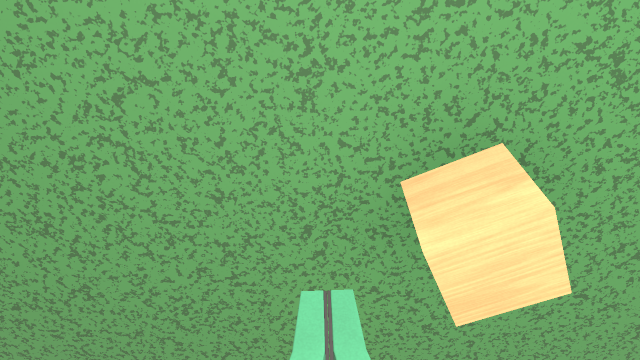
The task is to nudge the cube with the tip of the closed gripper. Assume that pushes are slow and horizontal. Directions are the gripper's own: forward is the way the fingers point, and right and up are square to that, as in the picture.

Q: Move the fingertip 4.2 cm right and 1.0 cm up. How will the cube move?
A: It slides along with almost no turn.
